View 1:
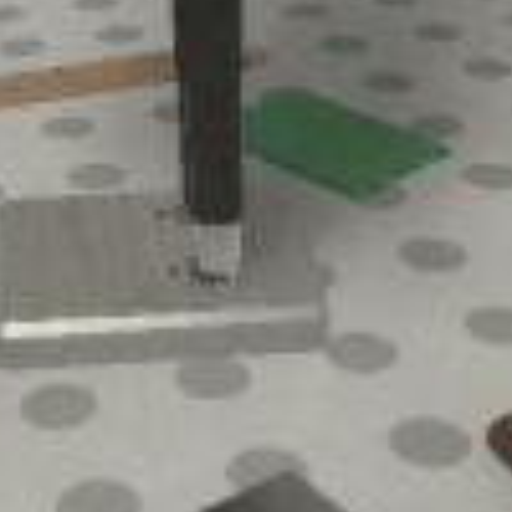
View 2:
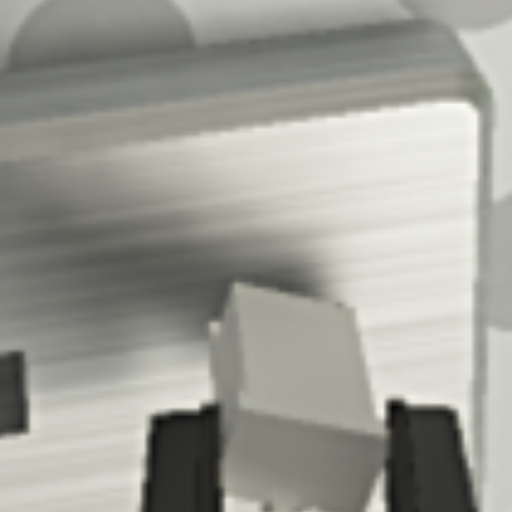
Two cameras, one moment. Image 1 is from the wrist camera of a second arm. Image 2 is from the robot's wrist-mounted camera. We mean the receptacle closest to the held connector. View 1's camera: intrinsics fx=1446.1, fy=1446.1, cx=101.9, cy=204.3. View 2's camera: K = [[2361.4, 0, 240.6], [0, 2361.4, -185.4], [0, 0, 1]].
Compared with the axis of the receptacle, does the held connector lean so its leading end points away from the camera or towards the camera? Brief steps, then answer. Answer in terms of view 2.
If it were straight, the held connector would be seen about 38° from end-on
It's seen about 35° from end-on
Its tail end leans 38 - 35 = 3° towards the camera, so its leading end points away from the camera
Final answer: away

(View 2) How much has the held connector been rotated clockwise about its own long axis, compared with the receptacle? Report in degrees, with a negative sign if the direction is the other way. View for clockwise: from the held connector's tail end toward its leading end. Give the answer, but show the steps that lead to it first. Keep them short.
Across its leading end, its midline runs from (220, 317) to (340, 342)
Matched to the receptacle, that would run from (218, 333) to (343, 326)
So it's rolled about 18° clockwise
Final answer: +18

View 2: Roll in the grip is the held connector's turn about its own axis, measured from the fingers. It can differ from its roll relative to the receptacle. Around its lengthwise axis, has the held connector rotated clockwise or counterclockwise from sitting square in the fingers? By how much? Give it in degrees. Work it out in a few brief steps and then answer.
Across its leading end, its midline runs from (220, 317) to (340, 342)
Square in the fingers, that would run from (218, 333) to (343, 326)
So it's rolled about 18° clockwise
Final answer: clockwise, 18°
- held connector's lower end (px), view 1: (220, 265)
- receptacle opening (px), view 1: (206, 270)
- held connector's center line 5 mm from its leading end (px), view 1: (220, 241)
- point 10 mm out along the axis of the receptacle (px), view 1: (206, 223)
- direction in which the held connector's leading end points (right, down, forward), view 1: [0.02, 0.94, 0.33]
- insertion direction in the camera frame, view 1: [0.04, 0.89, 0.46]
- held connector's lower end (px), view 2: (281, 329)
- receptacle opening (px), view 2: (277, 353)
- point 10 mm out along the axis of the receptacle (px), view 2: (311, 440)
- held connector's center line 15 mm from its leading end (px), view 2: (301, 462)
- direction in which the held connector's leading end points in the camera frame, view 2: [-0.07, -0.38, 0.92]
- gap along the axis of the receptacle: 0.8 mm
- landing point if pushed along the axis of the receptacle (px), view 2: (278, 323)
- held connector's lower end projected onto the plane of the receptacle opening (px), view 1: (220, 269)
